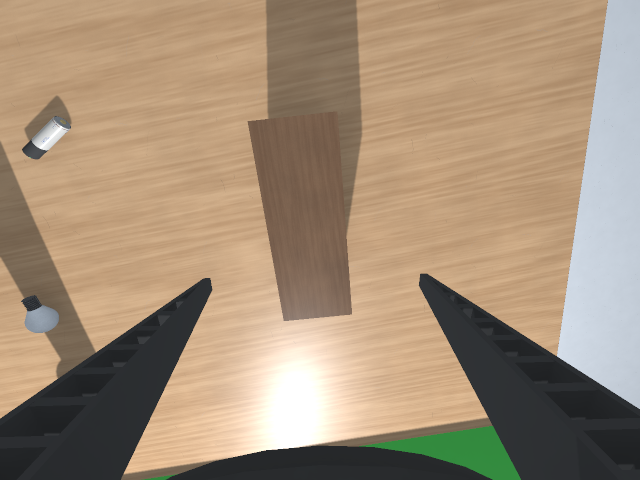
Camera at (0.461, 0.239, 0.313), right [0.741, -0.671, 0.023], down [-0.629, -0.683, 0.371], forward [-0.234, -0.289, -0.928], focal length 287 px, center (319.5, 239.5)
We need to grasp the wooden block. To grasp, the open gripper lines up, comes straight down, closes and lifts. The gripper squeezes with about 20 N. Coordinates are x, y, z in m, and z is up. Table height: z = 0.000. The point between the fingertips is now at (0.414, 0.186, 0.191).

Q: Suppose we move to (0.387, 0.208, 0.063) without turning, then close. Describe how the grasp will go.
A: A finger hits the wooden block on the way in.

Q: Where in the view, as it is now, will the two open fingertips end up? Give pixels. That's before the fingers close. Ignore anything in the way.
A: (219, 213) and (331, 211)

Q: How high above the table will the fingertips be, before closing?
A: 0.063 m
